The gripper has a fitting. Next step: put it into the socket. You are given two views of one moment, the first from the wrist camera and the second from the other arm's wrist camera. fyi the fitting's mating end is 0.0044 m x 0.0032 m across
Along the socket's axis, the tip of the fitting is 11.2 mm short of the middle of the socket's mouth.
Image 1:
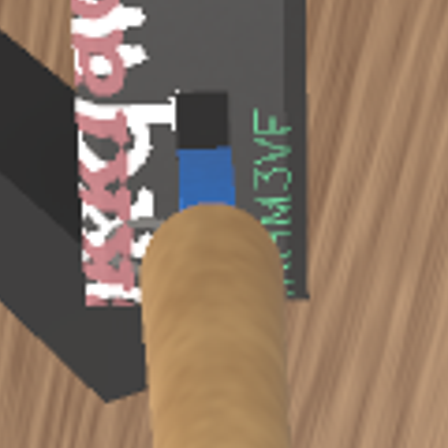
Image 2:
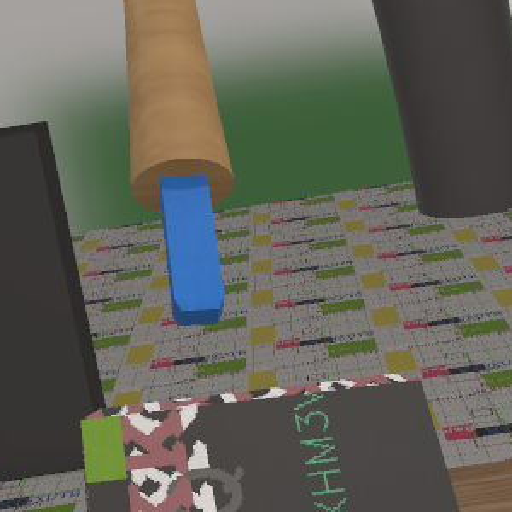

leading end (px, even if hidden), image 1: (204, 173)
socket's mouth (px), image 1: (202, 125)
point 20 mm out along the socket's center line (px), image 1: (205, 247)
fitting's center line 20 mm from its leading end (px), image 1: (214, 324)
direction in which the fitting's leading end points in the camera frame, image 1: [-0.01, -0.44, 0.90]
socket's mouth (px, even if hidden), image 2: (233, 432)
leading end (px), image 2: (199, 317)
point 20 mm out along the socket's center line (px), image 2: (197, 234)
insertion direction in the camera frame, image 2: [0.18, 0.79, -0.59]
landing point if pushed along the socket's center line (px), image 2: (220, 434)
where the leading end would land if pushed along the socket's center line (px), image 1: (203, 109)
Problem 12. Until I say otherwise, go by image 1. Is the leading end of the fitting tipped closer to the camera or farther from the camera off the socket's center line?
closer
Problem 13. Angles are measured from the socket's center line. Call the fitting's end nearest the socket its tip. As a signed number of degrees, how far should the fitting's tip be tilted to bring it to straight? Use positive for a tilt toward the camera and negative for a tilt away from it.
-2°
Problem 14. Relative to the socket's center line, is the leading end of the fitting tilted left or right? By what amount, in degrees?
1° left
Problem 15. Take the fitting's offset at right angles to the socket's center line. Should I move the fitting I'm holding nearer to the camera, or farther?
I should move it farther.
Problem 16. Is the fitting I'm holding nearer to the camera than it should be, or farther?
It's nearer than it should be.
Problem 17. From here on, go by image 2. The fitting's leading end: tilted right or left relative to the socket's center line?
left
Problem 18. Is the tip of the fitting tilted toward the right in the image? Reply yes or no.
no
